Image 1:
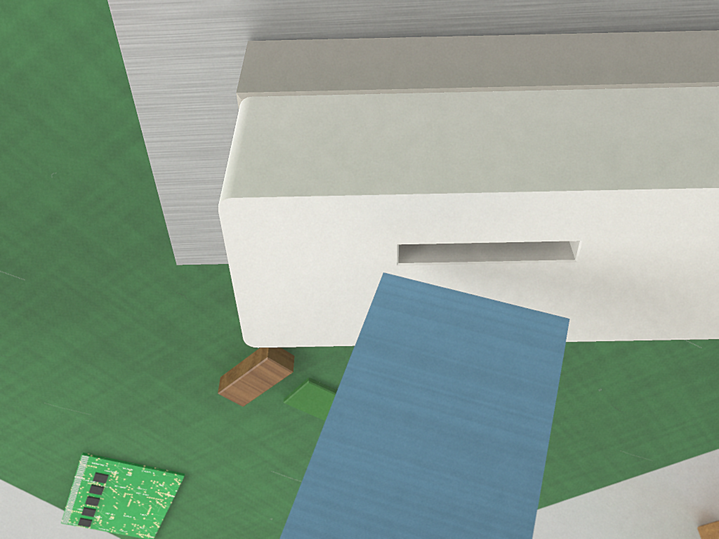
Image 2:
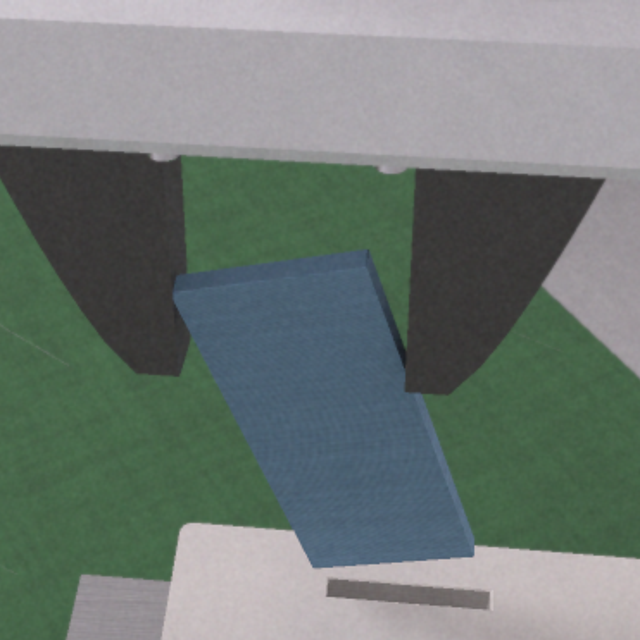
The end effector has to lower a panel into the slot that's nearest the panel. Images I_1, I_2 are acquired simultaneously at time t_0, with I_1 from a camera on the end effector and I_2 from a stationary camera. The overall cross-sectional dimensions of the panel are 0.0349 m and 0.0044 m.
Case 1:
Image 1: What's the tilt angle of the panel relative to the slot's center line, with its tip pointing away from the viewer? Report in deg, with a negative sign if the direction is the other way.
-2
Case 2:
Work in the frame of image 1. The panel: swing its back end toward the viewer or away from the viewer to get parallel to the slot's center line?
Toward
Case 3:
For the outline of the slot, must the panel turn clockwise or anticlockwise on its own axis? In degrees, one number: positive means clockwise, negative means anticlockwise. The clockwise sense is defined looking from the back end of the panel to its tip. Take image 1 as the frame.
-3
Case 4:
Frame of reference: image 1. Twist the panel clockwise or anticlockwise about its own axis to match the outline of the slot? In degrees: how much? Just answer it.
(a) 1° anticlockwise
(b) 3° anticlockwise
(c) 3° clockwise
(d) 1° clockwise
b
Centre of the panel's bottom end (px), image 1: [473, 301]
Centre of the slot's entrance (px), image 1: [488, 253]
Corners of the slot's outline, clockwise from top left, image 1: [398, 245], [580, 242], [575, 260], [398, 264]
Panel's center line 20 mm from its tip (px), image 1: [448, 390]
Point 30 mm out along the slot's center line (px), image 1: [512, 372]
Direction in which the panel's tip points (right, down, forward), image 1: [0.31, -0.73, 0.61]
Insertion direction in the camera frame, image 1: [-0.01, -0.69, 0.73]
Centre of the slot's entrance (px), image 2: [409, 593]
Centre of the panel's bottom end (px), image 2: [393, 554]
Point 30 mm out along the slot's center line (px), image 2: [422, 502]
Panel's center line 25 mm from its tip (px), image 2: [363, 486]
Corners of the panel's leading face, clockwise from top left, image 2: [315, 552], [474, 539], [474, 557], [313, 569]
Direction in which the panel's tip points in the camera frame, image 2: [0.29, 0.61, 0.74]
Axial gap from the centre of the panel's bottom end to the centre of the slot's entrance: 12.9 mm
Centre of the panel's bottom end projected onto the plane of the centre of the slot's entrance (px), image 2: [388, 592]
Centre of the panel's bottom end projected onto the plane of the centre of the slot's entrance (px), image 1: [465, 254]
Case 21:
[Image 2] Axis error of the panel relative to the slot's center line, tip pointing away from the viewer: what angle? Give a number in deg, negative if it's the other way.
+8
